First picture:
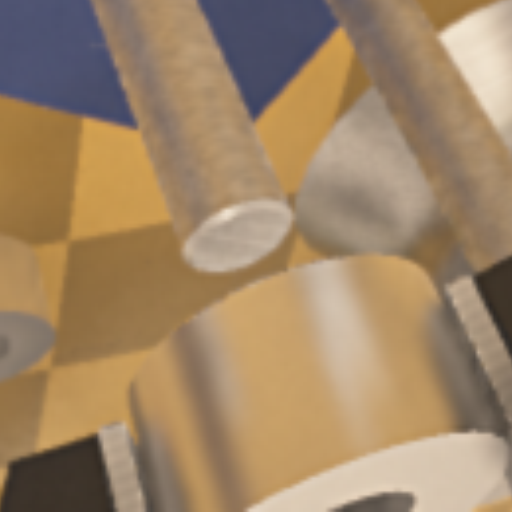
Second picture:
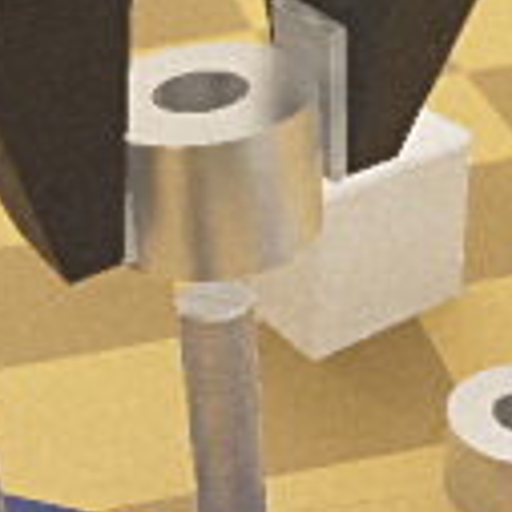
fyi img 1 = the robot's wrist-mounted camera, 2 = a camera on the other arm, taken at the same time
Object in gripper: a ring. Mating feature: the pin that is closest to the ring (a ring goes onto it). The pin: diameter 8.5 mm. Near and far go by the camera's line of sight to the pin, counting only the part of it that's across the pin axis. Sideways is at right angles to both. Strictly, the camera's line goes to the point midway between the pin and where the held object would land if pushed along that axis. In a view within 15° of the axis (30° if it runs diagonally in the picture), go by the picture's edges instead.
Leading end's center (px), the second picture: (215,225)
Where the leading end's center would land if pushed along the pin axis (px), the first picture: (243,250)
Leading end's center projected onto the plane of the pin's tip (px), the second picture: (221,300)
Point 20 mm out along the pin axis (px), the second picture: (199,128)
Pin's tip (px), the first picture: (240,241)
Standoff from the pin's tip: 10 mm
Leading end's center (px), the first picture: (282,353)
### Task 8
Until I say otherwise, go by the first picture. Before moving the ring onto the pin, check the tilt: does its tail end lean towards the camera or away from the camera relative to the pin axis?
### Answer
Towards
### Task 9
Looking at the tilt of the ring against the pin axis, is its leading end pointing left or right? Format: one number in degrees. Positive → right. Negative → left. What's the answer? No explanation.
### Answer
0
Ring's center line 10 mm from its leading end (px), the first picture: (324,469)
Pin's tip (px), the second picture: (213,294)
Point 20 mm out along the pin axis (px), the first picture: (325,470)
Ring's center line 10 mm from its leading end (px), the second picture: (205,136)
